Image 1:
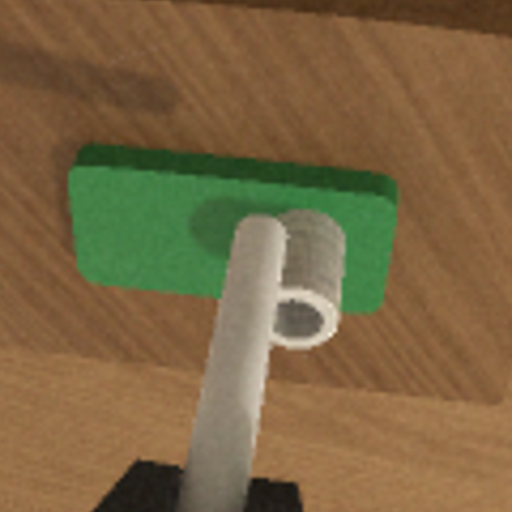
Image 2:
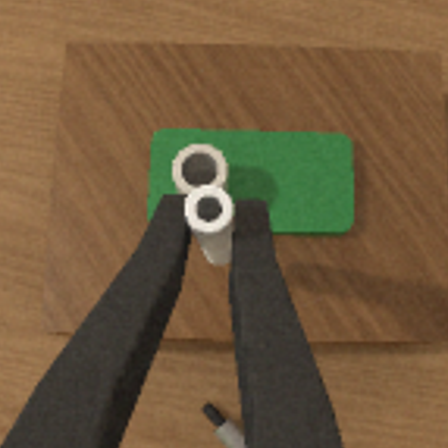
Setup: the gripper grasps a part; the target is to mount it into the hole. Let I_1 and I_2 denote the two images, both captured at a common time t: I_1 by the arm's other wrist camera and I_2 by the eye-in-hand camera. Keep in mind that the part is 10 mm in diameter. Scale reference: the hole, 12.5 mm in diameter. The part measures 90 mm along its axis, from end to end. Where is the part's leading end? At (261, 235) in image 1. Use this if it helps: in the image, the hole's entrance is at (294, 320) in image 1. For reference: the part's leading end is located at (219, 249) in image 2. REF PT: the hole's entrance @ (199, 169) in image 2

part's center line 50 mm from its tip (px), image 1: (224, 431)

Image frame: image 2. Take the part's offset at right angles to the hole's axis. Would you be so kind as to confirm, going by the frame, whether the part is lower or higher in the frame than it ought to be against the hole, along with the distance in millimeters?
Lower, 28.2 mm

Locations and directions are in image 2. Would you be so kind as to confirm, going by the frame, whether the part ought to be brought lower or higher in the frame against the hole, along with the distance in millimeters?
Higher, 28.2 mm
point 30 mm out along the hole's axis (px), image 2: (195, 143)
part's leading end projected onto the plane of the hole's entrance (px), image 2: (220, 252)
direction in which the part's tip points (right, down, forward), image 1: [0.12, -0.66, 0.74]

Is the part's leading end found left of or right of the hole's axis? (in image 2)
right
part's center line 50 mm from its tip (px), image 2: (214, 231)
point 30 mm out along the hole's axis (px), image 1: (279, 430)

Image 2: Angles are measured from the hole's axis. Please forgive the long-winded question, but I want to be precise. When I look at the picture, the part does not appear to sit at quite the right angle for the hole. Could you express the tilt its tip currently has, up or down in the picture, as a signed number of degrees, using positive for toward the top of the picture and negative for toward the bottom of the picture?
+4°
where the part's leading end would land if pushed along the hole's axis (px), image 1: (264, 218)

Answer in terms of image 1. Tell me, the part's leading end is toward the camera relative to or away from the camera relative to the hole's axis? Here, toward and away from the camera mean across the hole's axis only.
toward

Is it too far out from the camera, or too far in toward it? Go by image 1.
Too far in toward the camera, 27.5 mm.

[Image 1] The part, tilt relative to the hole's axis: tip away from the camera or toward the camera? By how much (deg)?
away, 4°

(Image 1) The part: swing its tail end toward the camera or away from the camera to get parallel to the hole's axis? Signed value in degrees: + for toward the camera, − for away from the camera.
-4
